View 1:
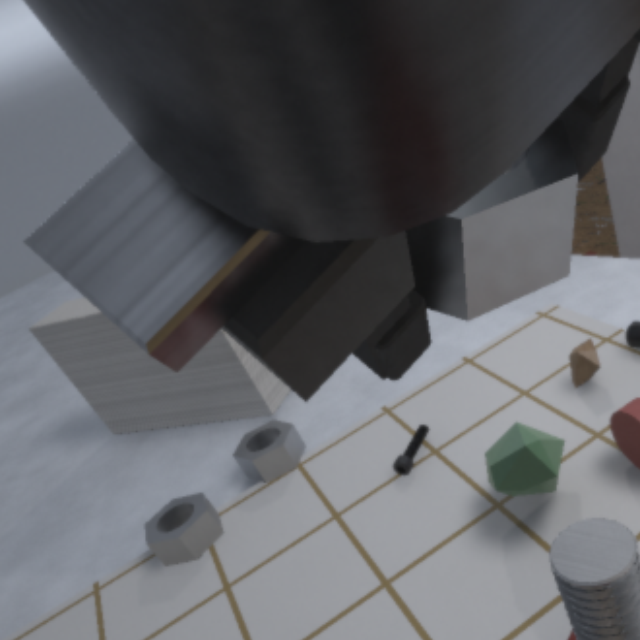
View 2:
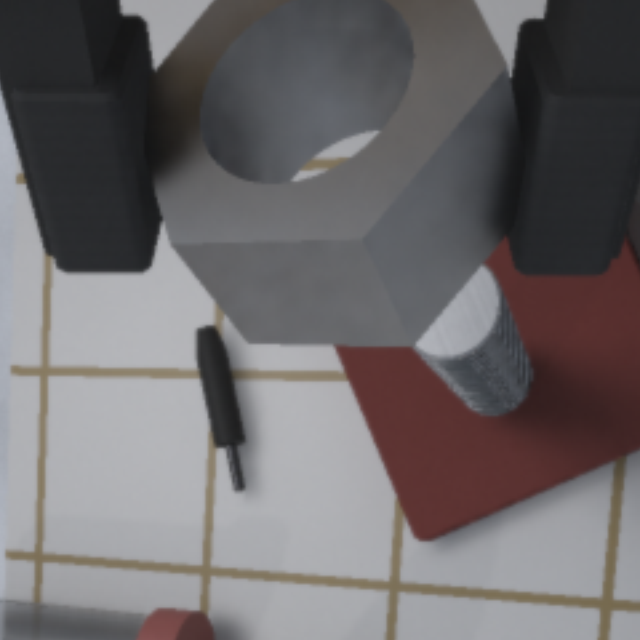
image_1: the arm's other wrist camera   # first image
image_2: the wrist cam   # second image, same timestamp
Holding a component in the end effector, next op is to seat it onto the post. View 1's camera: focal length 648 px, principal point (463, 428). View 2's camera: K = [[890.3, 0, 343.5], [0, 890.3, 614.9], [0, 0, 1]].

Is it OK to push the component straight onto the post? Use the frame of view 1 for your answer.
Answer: Not yet. Tilt the component's top 13 degrees left and 15 degrees away from the camera, pivoting on its lower end. Move the component 6.1 mm right and 5.8 mm towards the camera. Then push it straight on.
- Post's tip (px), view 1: (591, 548)
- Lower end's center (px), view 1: (464, 249)
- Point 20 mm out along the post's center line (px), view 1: (572, 482)
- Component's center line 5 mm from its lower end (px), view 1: (462, 222)
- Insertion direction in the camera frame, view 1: [0.31, 0.77, 0.57]
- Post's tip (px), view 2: (448, 305)
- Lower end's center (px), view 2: (360, 212)
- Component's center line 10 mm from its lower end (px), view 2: (328, 142)
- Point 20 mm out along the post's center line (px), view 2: (428, 274)
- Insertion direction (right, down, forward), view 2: [0.27, -0.08, 0.96]
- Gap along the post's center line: 70.8 mm
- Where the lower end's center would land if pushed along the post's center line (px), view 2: (459, 350)
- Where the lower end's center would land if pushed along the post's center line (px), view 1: (559, 537)
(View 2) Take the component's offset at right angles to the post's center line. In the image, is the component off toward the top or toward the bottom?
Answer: Bottom
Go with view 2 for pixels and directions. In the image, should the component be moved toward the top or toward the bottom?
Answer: Top
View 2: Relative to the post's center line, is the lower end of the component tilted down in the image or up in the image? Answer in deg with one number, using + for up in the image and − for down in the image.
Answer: -19
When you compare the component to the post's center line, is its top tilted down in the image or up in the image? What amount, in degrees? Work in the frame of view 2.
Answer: 19 degrees up
